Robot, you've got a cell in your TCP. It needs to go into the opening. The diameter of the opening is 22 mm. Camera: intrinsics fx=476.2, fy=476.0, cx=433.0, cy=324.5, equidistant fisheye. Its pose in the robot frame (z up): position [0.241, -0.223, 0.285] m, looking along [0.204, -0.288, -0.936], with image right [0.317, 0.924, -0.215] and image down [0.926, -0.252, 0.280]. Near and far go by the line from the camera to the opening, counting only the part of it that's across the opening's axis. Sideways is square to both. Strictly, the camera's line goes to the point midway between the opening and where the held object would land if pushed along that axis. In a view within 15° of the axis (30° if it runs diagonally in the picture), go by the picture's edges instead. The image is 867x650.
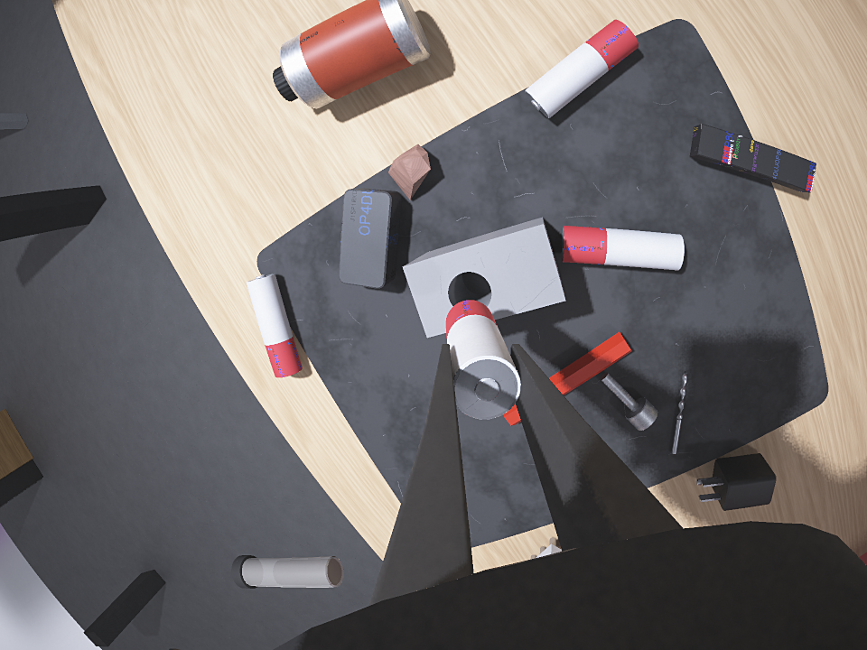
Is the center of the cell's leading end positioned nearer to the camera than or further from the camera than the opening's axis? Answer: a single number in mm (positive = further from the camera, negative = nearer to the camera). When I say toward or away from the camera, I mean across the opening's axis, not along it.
3
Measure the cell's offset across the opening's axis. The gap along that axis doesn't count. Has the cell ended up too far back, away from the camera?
Yes
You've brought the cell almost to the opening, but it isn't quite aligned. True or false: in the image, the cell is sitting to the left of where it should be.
False
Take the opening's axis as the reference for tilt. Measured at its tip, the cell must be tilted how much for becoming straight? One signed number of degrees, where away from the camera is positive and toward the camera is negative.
-6°
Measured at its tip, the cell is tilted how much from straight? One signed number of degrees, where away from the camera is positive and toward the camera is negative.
+6°
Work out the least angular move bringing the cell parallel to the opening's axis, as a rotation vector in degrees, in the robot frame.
[12, -4, 0]
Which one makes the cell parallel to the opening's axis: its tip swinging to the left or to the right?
Right
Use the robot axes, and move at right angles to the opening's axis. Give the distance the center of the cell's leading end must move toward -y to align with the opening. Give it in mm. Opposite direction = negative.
3
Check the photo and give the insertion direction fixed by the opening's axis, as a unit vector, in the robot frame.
[0.00, 0.00, -1.00]
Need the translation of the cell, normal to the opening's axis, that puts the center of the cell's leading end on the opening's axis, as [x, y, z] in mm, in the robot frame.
[-7.1, -2.6, 0.0]
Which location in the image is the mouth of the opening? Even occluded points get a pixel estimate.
(469, 293)
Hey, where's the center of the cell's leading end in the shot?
(469, 323)
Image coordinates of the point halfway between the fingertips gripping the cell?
(479, 363)
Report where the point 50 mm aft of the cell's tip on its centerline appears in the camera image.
(480, 364)
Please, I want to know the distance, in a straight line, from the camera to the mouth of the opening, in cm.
23.8 cm
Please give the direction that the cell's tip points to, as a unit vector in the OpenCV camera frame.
[0.00, -0.28, 0.96]
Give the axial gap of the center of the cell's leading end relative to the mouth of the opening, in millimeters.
32 mm
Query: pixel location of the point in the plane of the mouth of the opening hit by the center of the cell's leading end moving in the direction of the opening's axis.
(478, 305)
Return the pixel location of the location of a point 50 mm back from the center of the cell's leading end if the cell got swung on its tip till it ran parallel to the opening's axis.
(448, 364)
